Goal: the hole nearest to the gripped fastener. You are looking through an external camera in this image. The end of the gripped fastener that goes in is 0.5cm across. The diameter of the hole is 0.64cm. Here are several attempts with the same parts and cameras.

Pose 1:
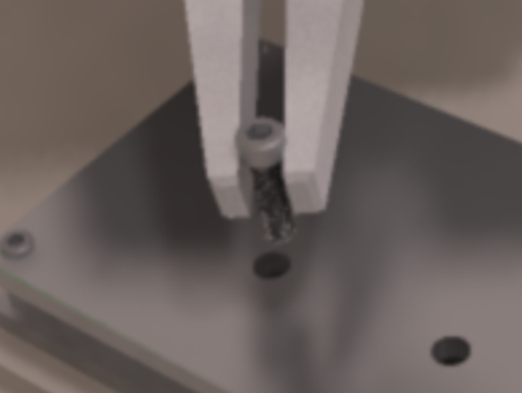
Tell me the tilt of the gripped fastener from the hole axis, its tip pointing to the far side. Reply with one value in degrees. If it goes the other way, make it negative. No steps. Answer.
+1
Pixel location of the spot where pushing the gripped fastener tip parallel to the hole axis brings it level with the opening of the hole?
[289, 285]

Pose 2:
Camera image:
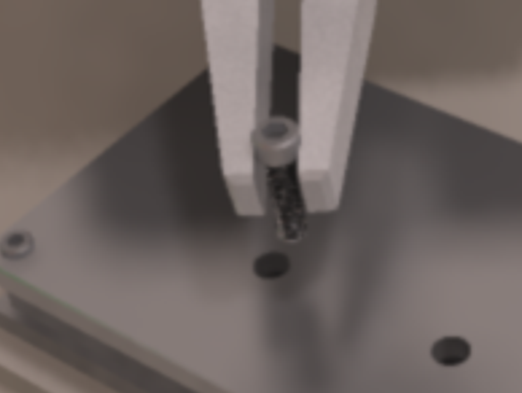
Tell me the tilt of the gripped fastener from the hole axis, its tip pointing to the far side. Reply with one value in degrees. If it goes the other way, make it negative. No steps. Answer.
0
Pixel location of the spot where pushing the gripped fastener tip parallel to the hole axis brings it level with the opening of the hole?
[299, 273]

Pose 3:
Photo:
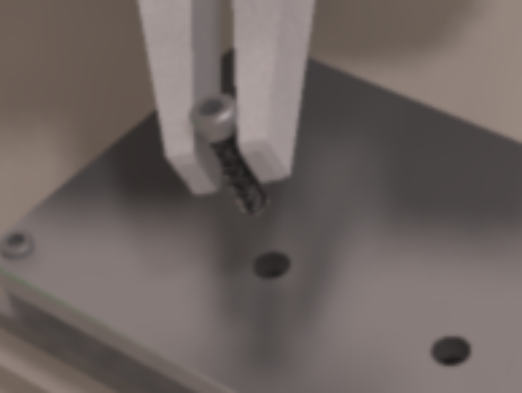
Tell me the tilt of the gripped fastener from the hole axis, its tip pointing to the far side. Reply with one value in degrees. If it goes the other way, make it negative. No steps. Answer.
-3
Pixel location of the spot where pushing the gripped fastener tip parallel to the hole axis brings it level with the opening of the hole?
[262, 248]

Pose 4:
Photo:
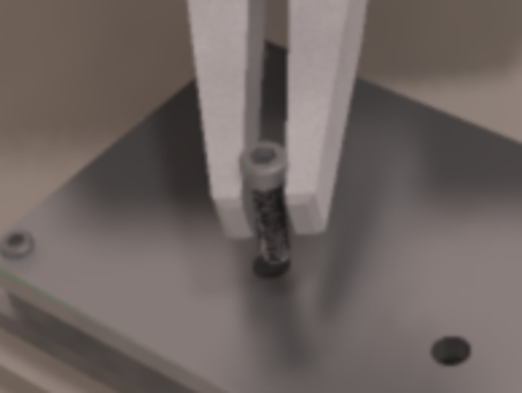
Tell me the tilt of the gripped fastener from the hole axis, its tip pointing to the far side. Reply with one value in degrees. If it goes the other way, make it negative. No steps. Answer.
+1
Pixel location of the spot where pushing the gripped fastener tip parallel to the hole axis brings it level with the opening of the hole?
[278, 269]

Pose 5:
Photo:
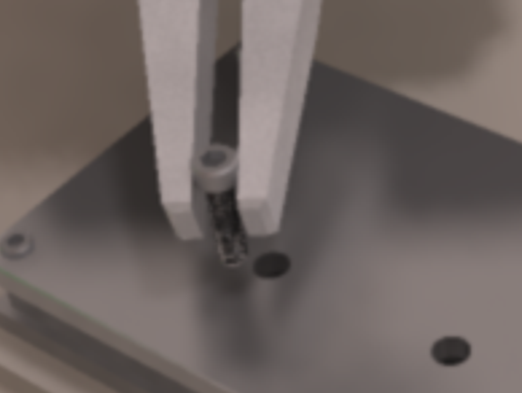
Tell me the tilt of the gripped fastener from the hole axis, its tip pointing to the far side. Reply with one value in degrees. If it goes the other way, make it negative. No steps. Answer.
0
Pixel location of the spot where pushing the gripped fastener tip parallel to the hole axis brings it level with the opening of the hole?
[236, 269]

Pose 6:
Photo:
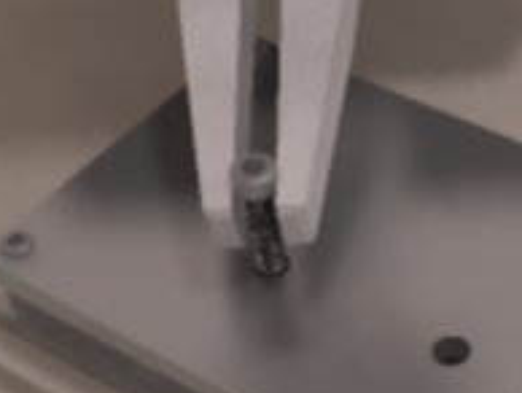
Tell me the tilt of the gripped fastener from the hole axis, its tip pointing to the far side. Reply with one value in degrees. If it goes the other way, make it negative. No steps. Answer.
0
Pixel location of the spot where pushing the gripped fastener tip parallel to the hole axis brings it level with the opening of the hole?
[271, 265]

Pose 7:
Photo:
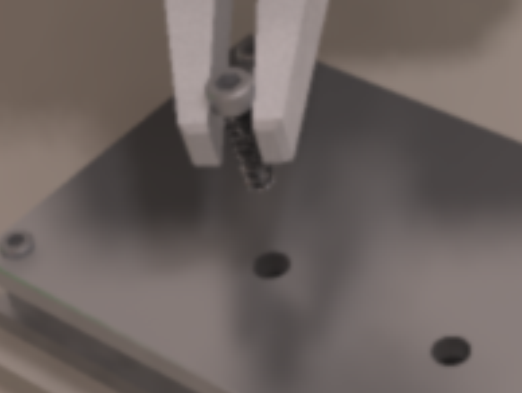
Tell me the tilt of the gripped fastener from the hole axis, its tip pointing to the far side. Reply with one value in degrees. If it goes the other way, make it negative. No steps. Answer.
+1
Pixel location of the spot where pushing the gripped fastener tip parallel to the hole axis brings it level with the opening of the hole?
[272, 245]

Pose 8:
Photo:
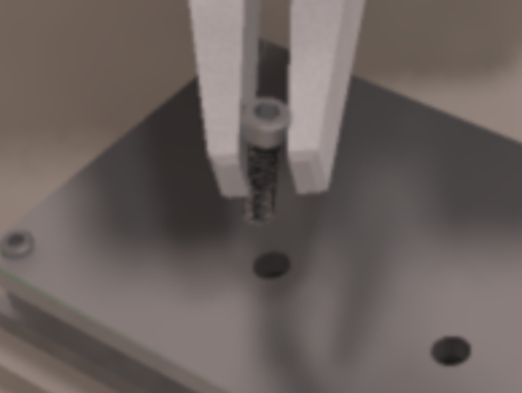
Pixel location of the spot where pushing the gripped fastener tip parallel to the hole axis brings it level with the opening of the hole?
[269, 275]
